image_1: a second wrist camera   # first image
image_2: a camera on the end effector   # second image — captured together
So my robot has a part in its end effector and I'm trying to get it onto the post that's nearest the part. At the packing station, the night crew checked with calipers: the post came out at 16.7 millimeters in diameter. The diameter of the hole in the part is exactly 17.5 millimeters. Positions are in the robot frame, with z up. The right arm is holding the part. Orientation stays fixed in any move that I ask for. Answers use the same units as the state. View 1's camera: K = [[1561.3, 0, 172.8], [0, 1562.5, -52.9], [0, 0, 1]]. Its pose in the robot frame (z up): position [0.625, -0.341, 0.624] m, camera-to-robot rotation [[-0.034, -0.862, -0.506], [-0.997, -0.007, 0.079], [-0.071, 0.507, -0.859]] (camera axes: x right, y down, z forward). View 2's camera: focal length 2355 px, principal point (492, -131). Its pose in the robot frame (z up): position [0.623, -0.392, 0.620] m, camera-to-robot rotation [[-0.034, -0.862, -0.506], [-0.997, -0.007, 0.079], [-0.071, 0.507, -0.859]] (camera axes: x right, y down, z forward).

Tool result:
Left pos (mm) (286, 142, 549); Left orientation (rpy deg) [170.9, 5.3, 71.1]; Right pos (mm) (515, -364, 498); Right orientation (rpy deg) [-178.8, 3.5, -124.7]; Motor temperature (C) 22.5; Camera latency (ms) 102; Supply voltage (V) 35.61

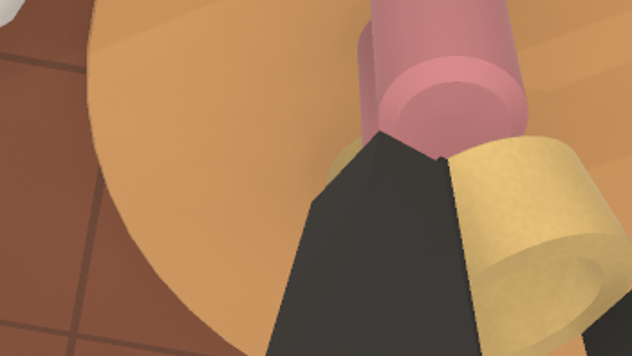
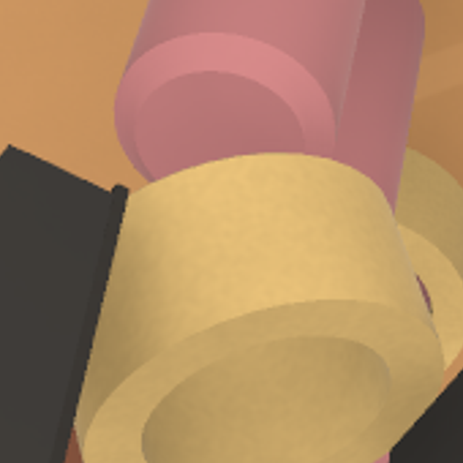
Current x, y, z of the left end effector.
(286, 142, 549)
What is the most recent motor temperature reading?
22.5 C
